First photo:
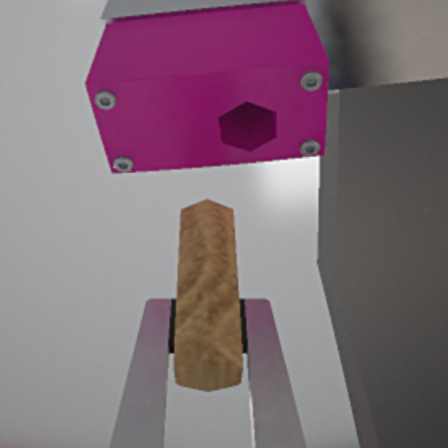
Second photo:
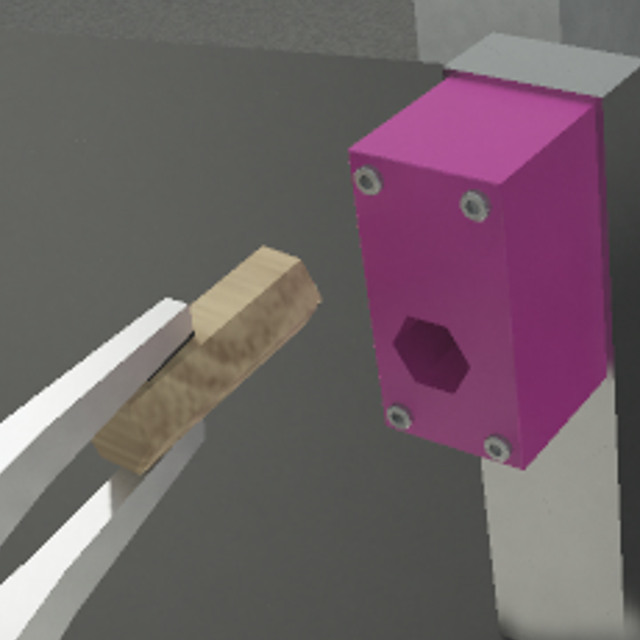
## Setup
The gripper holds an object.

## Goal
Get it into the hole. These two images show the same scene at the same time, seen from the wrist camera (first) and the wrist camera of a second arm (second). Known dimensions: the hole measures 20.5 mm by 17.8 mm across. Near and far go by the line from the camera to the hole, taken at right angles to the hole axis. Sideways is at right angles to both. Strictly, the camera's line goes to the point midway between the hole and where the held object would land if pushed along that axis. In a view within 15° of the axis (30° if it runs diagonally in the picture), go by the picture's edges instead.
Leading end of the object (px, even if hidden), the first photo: [207, 217]
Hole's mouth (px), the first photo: [248, 127]
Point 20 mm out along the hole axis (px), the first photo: [253, 172]
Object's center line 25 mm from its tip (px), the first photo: [207, 276]
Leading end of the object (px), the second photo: [286, 283]
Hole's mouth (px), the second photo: [430, 355]
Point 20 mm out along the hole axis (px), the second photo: [378, 404]
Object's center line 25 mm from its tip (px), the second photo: [218, 342]
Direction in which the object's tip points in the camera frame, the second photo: [0.43, -0.45, 0.78]
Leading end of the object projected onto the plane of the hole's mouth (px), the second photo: [313, 262]
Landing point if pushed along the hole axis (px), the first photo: [206, 196]

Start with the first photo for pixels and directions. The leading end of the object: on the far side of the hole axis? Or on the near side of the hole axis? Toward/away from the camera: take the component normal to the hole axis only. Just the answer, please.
Far side

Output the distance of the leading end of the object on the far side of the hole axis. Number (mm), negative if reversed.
30.2

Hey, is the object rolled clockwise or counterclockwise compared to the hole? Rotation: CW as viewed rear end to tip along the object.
Clockwise

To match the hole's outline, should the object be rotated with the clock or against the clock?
against

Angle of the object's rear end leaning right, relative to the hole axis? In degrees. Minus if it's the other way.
0

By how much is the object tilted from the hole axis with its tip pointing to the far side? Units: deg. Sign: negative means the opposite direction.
3
